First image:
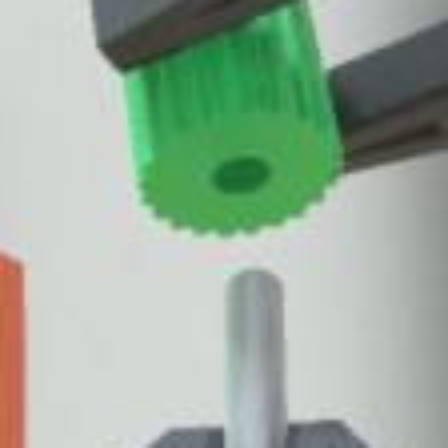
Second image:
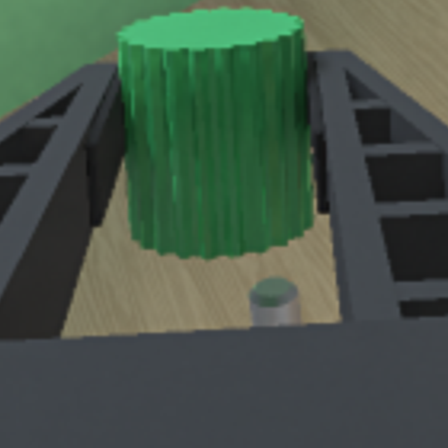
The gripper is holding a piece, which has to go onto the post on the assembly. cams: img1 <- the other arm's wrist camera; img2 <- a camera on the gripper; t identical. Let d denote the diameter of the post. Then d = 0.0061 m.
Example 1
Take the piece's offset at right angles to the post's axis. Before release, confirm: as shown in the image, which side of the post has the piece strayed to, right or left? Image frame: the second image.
Left

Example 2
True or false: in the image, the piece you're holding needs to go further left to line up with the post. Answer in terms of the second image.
False

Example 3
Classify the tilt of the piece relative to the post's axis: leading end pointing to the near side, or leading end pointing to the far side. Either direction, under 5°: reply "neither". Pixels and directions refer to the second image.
Near side

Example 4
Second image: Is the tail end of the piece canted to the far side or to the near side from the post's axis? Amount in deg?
9° to the far side

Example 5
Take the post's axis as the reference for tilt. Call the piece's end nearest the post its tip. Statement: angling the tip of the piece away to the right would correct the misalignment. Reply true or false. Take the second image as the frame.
true

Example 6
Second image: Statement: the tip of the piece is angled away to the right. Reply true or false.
false

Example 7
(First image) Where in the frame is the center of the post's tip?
(254, 278)

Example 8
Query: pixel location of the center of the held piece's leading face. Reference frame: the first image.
(241, 176)

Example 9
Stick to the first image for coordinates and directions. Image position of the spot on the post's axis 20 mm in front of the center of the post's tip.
(250, 117)

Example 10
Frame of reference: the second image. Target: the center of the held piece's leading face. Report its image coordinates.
(222, 224)

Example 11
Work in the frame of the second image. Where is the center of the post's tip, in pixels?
(272, 286)

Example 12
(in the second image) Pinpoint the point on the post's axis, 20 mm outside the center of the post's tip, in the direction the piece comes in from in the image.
(254, 136)

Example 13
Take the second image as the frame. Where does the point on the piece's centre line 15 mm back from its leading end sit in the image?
(215, 101)

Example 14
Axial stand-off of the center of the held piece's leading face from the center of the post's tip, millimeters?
9.6 mm

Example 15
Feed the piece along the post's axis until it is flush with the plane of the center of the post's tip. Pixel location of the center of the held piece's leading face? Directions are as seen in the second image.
(231, 295)

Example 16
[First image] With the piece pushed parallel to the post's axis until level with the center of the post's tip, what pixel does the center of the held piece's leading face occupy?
(243, 256)

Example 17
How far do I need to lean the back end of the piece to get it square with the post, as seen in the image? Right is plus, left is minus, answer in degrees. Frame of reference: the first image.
8°

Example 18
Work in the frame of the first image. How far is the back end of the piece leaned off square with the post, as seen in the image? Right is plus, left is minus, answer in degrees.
-8°
